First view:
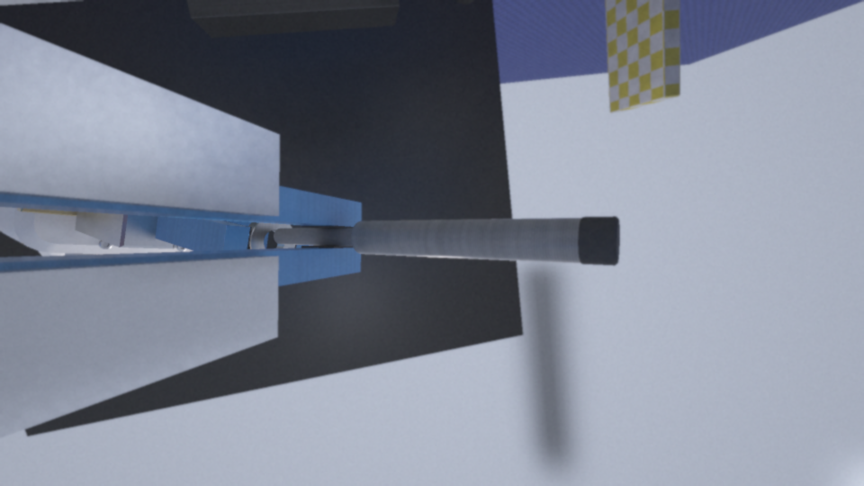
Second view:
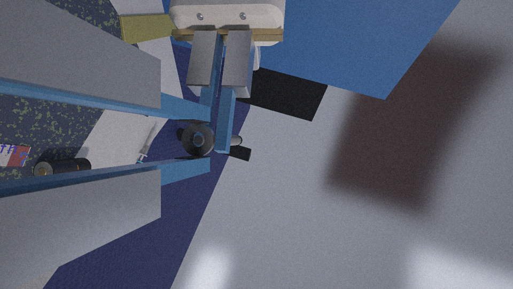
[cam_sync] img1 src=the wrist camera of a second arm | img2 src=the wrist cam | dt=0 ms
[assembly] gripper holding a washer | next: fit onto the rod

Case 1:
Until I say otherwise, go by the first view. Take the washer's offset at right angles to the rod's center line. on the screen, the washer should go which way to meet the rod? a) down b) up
b
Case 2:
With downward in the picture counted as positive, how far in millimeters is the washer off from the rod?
+2.3 mm
